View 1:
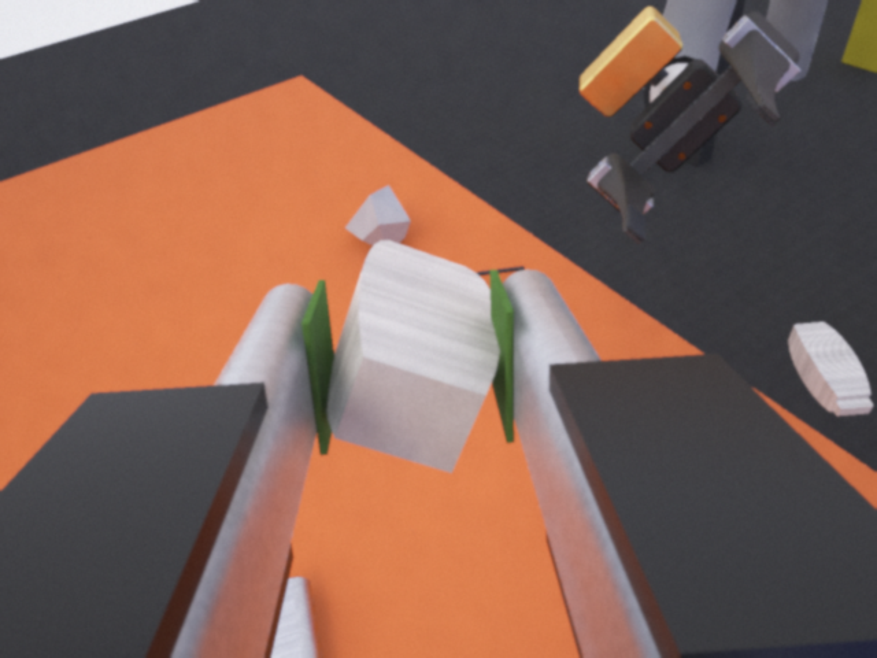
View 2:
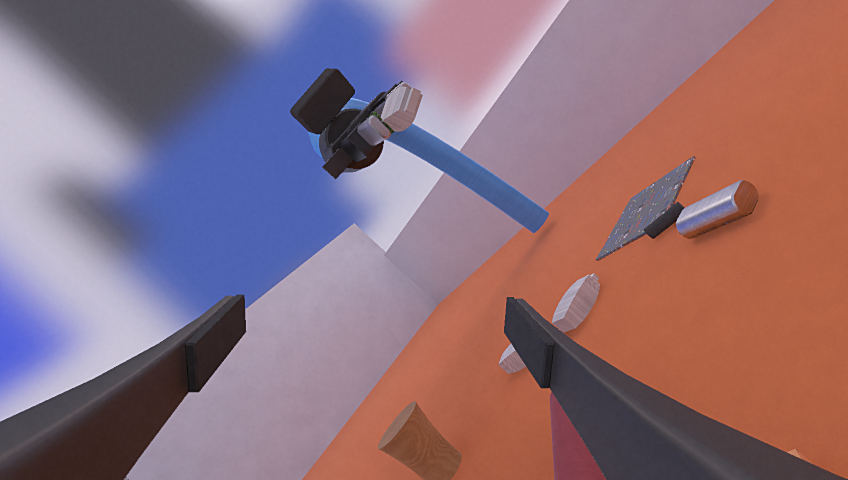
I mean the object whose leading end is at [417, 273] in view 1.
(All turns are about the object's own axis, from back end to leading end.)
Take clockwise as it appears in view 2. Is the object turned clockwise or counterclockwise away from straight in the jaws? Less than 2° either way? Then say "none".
counterclockwise
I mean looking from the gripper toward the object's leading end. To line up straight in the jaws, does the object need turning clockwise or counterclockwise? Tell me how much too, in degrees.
counterclockwise, 23°
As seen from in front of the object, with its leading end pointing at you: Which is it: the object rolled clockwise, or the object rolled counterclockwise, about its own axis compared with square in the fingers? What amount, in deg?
counterclockwise, 23°
